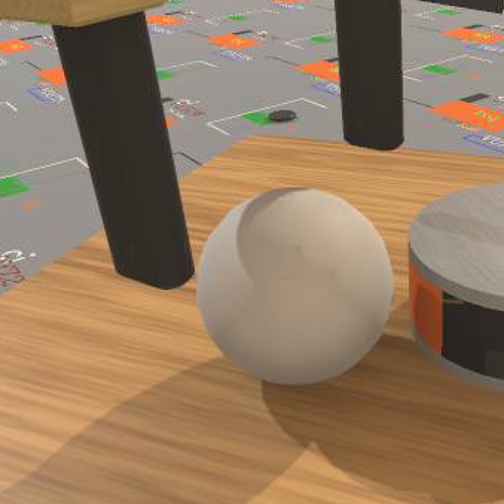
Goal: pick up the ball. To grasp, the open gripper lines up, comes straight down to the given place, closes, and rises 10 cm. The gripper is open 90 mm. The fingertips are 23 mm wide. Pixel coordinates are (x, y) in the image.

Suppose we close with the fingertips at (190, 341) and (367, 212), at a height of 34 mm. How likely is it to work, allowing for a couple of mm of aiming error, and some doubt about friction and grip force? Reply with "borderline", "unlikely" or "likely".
likely
